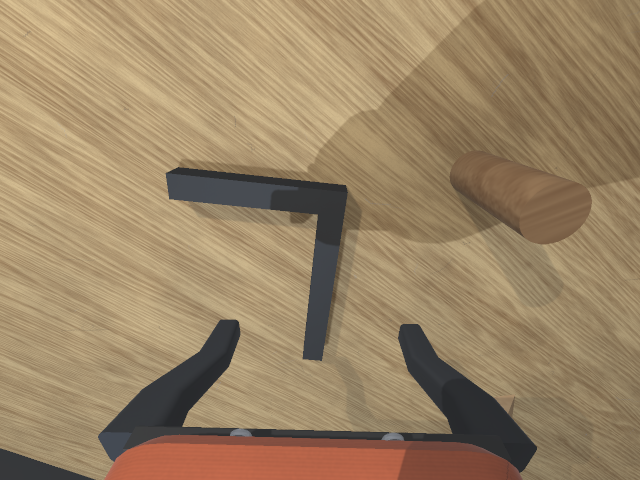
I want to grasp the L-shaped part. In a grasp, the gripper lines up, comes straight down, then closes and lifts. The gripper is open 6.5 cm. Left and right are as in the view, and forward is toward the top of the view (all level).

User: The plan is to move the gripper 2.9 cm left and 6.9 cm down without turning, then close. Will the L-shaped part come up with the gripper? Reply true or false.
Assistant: false

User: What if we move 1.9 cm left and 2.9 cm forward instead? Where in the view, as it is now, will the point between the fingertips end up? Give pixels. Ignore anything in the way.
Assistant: (267, 270)

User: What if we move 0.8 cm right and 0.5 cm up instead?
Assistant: (339, 339)

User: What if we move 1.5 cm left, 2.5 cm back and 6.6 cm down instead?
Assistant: (297, 284)

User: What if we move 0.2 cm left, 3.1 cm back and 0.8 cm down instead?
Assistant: (315, 365)
